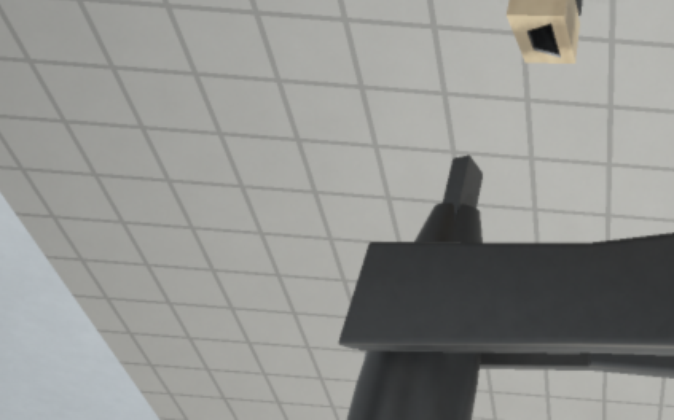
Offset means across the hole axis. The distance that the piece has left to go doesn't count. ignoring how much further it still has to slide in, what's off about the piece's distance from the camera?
it's too far
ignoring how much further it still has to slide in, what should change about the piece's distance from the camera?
make it closer
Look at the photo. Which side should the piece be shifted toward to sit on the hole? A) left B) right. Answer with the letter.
B
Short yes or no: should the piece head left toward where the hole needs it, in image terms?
No
